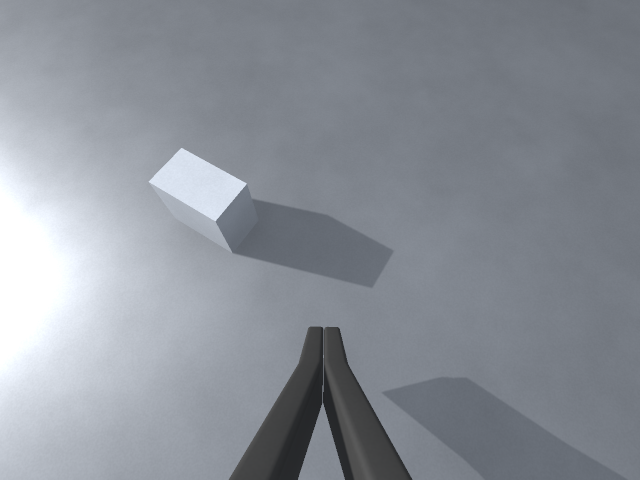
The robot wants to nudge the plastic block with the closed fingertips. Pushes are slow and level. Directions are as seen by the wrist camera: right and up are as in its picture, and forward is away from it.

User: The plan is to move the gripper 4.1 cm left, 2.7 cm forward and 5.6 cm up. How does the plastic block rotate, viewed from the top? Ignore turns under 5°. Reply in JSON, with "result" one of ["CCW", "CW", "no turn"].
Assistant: {"result": "CCW"}

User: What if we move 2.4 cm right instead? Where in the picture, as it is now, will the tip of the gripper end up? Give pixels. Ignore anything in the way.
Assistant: (390, 347)

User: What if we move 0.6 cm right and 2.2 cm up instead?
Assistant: (341, 285)

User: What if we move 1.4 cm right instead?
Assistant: (361, 347)

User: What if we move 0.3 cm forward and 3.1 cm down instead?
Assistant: (323, 430)
